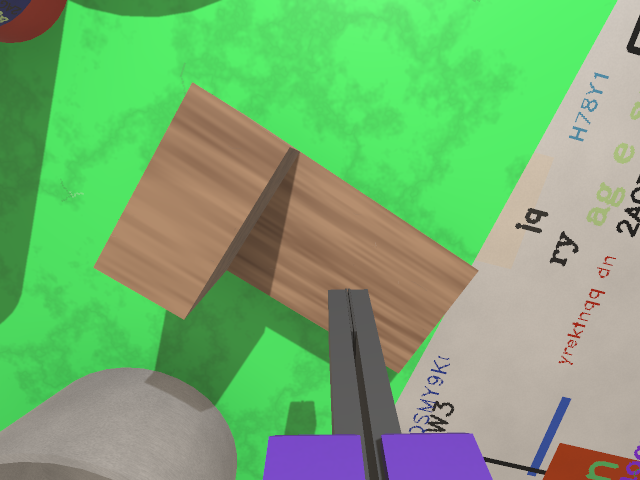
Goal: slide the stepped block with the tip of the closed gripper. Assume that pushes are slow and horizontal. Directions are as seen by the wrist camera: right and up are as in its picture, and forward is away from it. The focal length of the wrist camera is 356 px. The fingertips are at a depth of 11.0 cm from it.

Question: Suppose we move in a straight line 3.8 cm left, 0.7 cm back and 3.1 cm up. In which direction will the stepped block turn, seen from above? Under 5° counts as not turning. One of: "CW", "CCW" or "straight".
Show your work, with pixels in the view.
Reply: The push goes from (347, 312) to (217, 211).
In the view, it goes mostly left.
The center of mass is at (286, 231). Projected to the push's height, it's at (274, 255).
The push's line passes through the center of mass.
Pushing left, through the center of mass, slides it with almost no turn.
Answer: straight

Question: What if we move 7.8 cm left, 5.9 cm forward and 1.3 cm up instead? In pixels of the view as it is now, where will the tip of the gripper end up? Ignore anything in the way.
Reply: (174, 259)

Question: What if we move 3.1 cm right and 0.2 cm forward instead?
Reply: (444, 311)

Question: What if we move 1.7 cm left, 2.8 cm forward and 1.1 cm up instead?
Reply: (297, 269)
